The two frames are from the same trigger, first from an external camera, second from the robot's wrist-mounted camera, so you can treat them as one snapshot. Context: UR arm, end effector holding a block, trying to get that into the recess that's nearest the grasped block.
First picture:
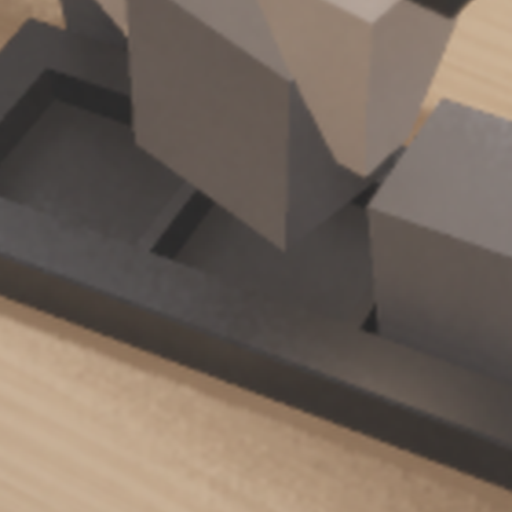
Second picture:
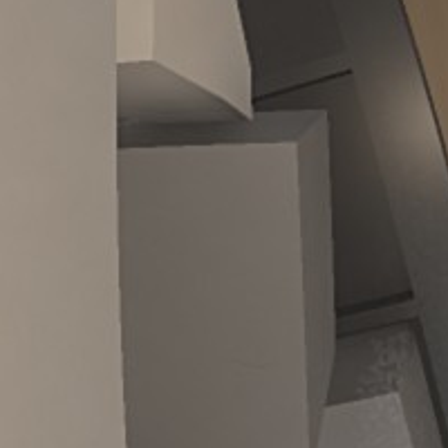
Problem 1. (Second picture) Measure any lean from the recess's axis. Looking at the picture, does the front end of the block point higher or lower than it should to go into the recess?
higher
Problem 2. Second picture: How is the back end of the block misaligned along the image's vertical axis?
Tilted down
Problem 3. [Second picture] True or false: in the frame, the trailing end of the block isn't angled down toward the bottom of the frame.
False
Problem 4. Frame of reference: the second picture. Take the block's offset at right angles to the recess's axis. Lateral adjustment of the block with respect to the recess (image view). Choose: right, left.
Right
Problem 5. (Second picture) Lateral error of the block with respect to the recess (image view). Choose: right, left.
Left
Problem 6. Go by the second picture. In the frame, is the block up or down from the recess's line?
It's down from the line in the frame.
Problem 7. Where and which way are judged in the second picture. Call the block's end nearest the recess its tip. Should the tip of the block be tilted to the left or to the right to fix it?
The tip should be tilted to the right.
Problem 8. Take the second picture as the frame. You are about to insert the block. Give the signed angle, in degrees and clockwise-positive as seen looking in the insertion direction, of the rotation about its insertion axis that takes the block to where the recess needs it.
-14°
